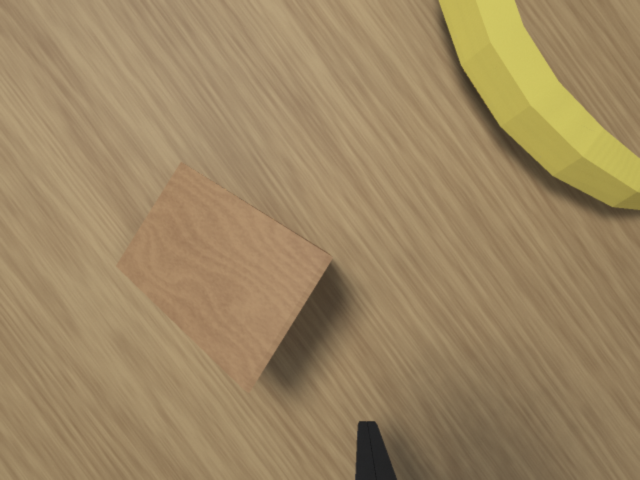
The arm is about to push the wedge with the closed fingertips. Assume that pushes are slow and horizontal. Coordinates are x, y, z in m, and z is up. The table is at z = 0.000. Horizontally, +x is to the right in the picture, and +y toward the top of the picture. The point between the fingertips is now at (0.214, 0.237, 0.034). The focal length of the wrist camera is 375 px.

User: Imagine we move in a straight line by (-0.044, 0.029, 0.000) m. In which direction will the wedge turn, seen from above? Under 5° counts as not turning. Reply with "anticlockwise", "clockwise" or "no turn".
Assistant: clockwise

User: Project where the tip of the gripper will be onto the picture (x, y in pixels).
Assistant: (232, 338)

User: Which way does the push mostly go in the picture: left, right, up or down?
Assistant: left

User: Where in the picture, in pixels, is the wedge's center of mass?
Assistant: (238, 275)

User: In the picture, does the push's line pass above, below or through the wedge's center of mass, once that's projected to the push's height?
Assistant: Below it

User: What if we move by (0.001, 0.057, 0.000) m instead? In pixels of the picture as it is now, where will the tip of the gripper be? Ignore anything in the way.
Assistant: (368, 255)

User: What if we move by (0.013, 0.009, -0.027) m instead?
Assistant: (389, 369)
